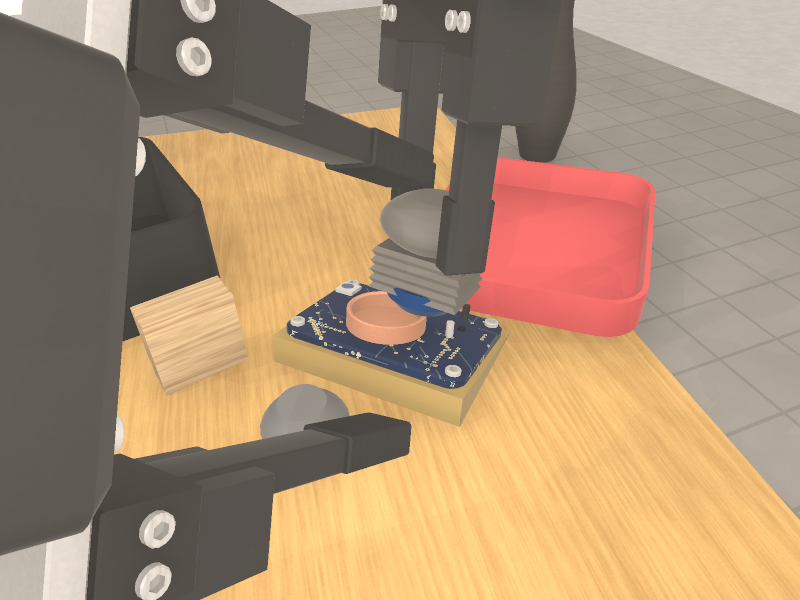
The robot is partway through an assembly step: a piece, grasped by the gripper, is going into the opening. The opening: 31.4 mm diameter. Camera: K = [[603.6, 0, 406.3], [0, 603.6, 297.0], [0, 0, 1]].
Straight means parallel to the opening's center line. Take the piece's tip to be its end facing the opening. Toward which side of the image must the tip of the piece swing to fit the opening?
Right
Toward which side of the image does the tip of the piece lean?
Left
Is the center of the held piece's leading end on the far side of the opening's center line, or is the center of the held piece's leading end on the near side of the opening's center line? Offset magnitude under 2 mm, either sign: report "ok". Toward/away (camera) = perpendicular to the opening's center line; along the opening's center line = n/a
Near side
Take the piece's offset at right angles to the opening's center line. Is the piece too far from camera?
No
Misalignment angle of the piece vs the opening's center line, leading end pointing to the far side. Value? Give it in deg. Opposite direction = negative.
2
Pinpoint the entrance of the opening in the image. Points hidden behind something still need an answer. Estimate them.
(387, 308)
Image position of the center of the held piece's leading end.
(423, 302)
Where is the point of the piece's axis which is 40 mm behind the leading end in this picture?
(438, 205)
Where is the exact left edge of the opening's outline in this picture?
(351, 305)
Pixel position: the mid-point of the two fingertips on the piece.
(432, 243)
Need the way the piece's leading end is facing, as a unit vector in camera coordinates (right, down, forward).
[-0.12, 0.88, 0.47]
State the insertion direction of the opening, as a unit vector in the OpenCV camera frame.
[-0.08, 0.90, 0.43]
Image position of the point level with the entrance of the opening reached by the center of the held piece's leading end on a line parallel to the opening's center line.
(419, 339)
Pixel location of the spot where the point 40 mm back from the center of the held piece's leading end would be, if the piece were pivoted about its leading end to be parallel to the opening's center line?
(433, 203)
